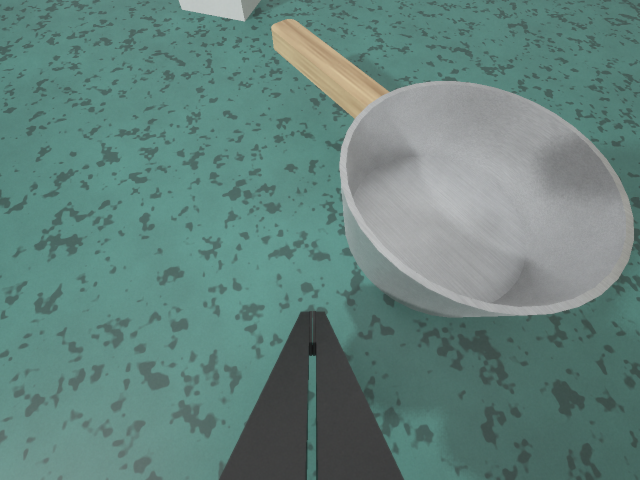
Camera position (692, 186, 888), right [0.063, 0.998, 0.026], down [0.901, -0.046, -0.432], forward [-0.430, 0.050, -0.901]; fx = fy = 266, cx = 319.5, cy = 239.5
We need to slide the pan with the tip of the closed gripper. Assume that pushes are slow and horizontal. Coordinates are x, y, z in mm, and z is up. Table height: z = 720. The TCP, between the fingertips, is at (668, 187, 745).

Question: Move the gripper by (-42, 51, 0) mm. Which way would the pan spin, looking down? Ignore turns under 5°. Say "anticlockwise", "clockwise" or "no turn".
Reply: no turn
